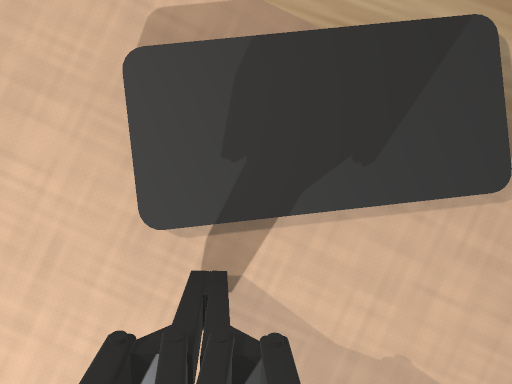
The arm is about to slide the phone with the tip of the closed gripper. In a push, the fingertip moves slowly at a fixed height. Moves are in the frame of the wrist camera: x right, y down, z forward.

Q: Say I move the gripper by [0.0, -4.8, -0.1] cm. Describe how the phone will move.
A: It slides, and turns clockwise by about 20° (seen from above).

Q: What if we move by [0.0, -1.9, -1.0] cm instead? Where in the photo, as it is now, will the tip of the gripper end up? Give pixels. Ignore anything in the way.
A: [206, 238]
